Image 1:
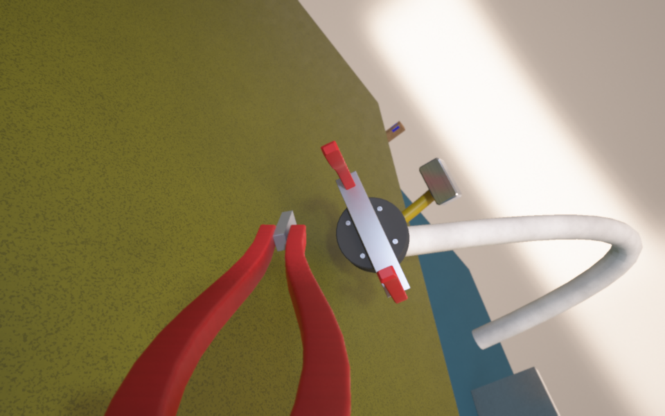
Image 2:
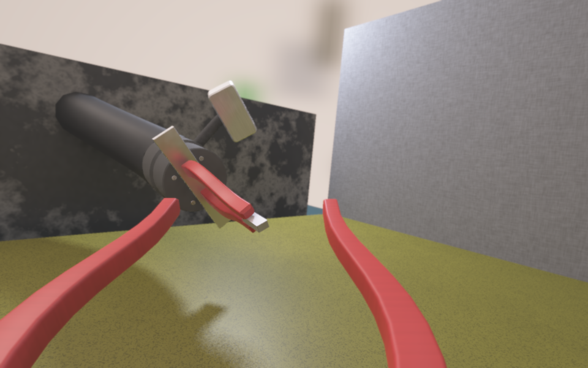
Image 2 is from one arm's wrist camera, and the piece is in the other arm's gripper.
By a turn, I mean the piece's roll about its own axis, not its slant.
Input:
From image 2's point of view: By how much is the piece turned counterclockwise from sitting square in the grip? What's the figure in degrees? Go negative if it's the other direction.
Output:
-13
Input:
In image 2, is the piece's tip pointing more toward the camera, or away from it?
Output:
Toward
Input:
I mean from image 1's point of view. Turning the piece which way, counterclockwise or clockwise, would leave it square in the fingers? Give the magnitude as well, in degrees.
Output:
Clockwise, 13°
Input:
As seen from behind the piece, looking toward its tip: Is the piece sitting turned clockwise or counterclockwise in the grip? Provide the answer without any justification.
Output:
Counterclockwise
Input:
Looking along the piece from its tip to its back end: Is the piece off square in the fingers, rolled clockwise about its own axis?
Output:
Yes
